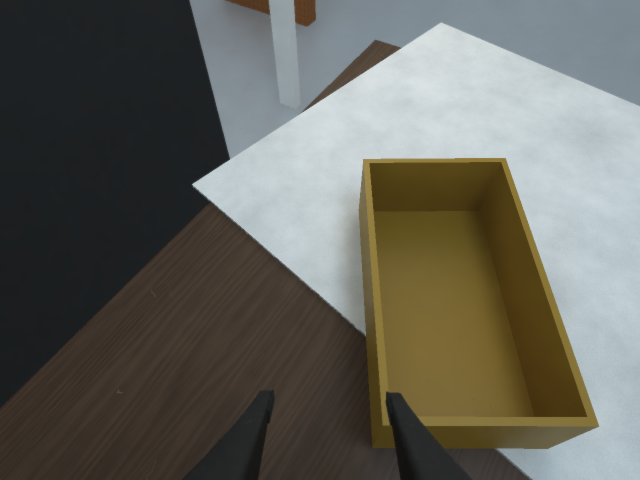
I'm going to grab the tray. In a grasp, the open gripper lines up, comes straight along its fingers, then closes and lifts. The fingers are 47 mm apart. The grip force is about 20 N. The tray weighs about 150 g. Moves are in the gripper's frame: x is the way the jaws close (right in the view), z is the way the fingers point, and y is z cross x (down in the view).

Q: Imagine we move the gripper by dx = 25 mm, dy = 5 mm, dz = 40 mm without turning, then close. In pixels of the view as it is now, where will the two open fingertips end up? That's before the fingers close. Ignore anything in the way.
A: [332, 357] and [424, 358]

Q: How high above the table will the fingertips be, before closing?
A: 52 mm

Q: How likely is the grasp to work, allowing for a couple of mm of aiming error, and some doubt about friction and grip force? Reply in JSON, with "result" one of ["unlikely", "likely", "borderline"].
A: {"result": "likely"}
